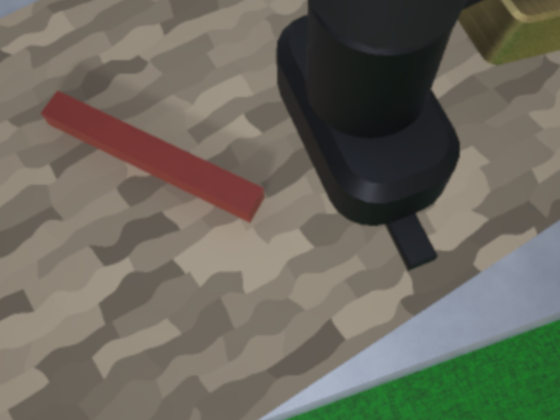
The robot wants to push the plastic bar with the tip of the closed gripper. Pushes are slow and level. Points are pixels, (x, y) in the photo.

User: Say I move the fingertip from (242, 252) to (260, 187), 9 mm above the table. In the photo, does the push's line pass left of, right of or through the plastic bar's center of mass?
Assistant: Right of it

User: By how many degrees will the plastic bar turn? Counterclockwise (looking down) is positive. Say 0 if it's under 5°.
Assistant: 14
